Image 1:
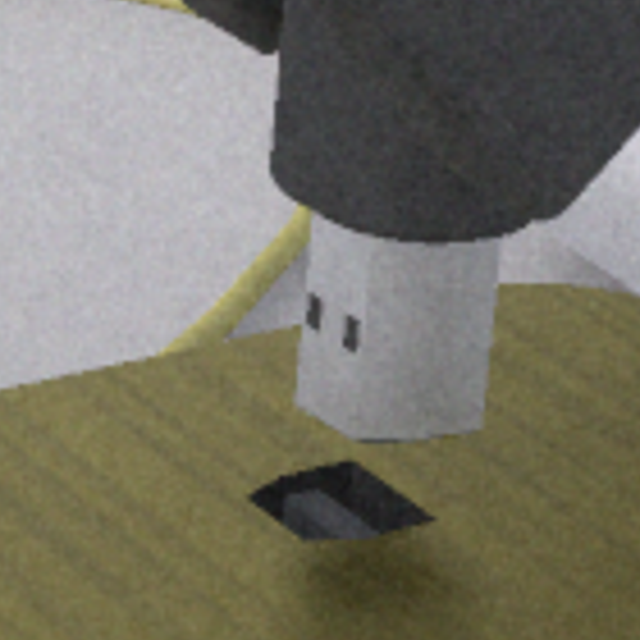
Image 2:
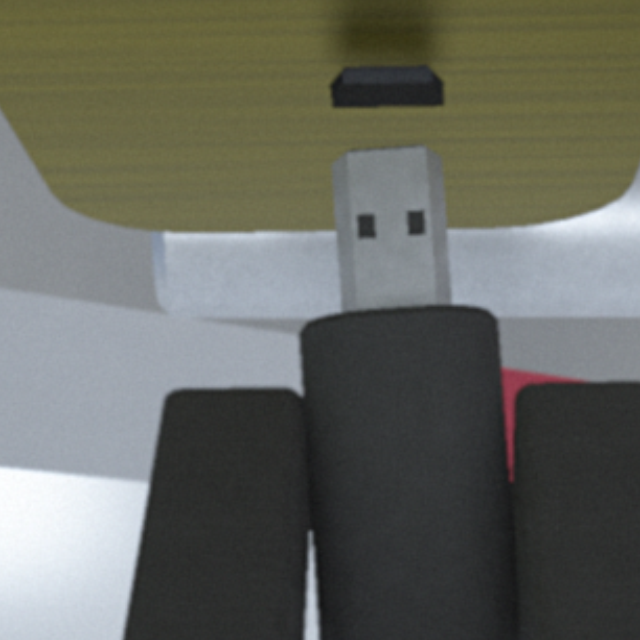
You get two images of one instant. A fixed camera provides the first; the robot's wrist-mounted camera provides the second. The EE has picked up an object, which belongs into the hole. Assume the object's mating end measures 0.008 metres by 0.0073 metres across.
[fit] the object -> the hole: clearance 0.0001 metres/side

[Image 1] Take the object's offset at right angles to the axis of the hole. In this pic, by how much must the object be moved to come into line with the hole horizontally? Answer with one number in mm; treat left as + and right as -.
+2.2 mm
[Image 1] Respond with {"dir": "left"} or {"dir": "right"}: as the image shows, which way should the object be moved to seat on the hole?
{"dir": "left"}
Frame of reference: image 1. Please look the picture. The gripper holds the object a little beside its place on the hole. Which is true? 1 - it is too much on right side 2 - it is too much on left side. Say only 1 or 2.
1
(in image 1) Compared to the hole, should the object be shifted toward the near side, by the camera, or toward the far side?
Toward the near side, 1.3 mm.
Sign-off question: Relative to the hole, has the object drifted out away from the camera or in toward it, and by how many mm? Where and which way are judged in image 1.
Out away from the camera, 1.3 mm
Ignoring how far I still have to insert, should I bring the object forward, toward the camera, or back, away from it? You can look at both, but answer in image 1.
I should bring it forward.
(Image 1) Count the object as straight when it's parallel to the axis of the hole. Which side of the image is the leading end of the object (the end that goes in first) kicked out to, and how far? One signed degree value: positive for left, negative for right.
2°
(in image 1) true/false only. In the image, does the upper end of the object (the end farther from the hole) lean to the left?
false
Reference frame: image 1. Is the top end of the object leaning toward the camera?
No
